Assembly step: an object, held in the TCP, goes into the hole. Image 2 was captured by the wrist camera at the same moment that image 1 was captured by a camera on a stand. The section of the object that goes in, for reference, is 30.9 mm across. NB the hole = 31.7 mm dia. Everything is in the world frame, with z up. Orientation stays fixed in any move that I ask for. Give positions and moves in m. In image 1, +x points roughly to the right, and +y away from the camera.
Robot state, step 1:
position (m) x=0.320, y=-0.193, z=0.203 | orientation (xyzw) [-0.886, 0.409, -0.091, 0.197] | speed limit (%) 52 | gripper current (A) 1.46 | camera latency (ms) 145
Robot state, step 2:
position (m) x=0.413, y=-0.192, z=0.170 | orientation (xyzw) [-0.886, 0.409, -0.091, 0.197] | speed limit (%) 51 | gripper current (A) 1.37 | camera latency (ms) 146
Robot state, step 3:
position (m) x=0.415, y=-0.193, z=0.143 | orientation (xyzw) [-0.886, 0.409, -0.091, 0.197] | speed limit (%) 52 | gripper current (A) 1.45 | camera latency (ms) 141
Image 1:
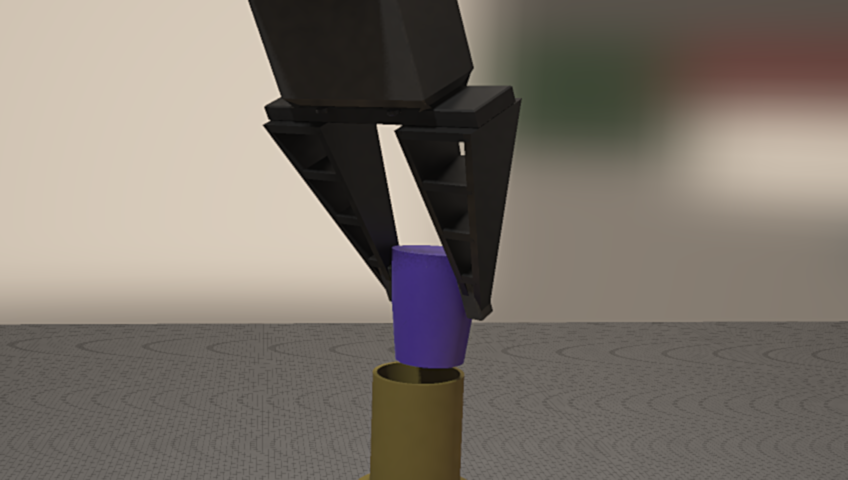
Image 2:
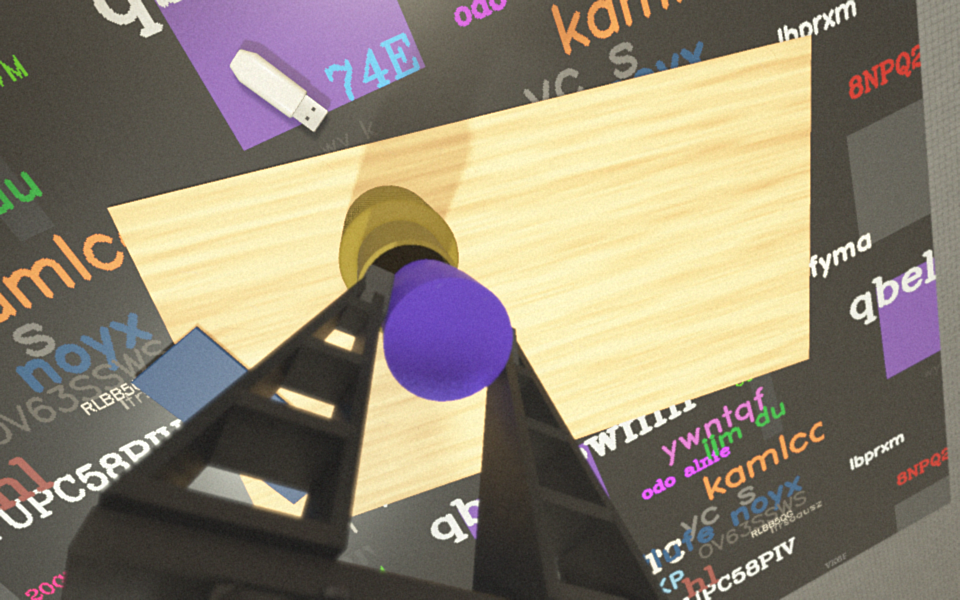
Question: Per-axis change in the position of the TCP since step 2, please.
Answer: x=0.002, y=-0.001, z=-0.027

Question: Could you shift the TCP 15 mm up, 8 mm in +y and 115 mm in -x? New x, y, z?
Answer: x=0.300, y=-0.185, z=0.158

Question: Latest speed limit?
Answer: 52%
